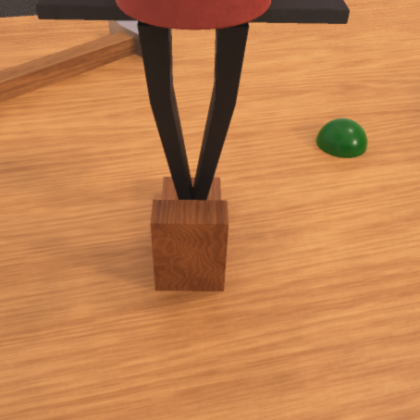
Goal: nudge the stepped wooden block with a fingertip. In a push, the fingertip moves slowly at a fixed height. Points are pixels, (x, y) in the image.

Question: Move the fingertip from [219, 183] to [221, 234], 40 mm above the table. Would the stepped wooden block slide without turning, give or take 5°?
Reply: No
